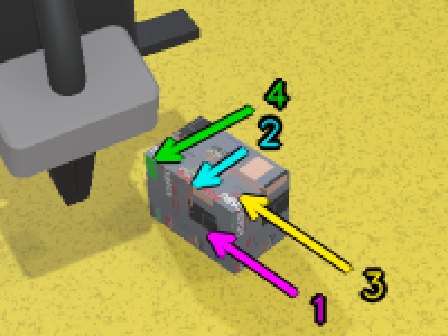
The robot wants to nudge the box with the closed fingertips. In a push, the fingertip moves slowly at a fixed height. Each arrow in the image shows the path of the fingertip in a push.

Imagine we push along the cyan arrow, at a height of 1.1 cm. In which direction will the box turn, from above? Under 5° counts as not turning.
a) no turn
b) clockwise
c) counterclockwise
c
